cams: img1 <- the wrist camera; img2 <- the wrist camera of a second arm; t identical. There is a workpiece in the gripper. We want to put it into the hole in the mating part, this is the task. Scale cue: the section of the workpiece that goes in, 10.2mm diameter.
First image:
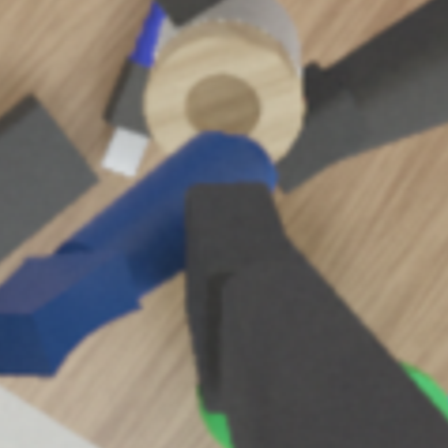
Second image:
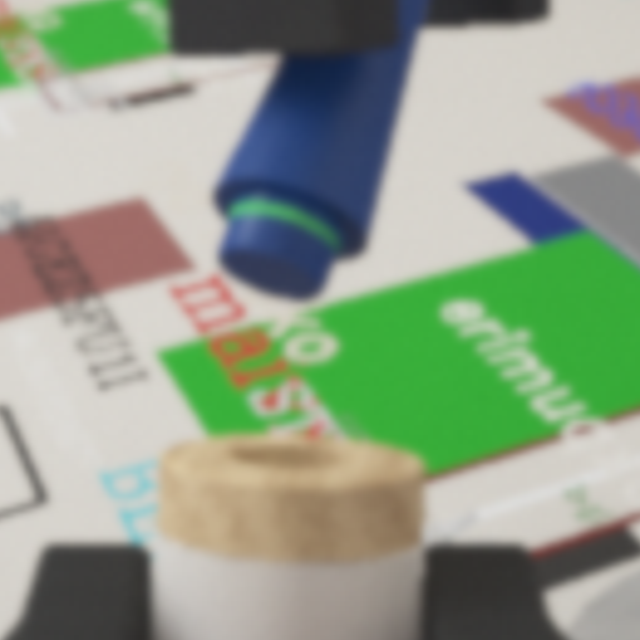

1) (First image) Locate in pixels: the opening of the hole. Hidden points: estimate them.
(222, 108)
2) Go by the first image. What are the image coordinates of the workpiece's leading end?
(245, 167)
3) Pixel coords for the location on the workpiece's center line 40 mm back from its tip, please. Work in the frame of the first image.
(56, 300)
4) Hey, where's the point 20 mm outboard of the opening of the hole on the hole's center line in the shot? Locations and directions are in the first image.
(216, 173)
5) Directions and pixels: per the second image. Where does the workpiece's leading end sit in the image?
(269, 276)
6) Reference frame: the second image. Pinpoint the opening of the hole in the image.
(292, 456)
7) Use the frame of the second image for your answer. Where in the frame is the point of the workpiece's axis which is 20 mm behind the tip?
(338, 88)
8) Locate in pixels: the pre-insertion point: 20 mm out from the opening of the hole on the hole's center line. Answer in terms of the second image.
(301, 233)
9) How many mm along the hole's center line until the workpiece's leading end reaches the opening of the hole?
16 mm
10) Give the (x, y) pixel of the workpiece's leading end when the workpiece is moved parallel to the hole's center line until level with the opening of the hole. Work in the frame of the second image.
(261, 460)
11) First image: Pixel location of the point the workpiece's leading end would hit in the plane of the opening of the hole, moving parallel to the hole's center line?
(247, 115)
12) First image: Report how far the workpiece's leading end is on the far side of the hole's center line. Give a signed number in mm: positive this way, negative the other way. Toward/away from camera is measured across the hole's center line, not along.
+1
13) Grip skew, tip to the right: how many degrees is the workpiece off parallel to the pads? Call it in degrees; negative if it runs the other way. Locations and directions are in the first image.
+40.5
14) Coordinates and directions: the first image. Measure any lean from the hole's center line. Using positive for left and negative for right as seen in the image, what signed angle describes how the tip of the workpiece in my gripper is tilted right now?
-30.2°
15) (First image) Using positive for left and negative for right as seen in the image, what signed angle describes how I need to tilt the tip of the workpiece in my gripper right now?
30.2°
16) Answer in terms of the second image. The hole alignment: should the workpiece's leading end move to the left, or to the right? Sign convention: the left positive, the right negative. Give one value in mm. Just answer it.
-3
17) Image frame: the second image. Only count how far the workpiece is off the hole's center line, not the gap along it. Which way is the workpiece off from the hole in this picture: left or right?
left
